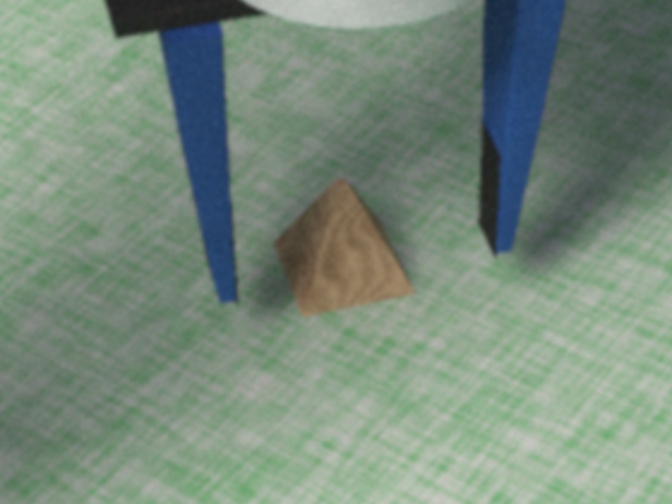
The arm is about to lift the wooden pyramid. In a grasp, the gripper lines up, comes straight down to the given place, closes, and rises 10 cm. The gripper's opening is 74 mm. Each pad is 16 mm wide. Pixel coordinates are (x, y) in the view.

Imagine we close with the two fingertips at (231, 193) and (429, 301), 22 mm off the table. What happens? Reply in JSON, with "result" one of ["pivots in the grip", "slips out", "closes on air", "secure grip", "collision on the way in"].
{"result": "slips out"}
